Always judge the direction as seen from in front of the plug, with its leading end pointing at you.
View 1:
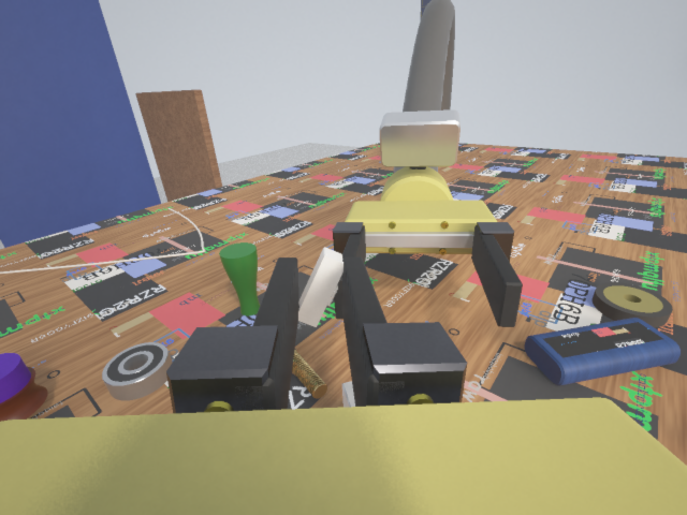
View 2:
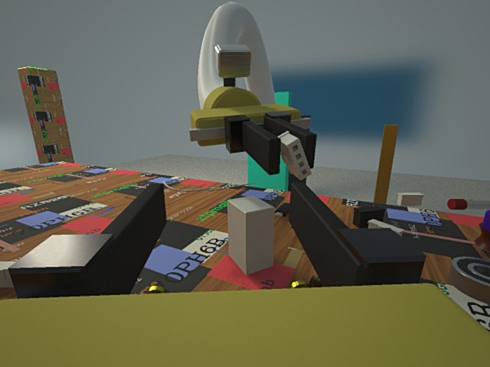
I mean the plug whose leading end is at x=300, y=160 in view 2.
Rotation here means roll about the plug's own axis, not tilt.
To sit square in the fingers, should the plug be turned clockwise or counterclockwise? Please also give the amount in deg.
clockwise, 24 degrees
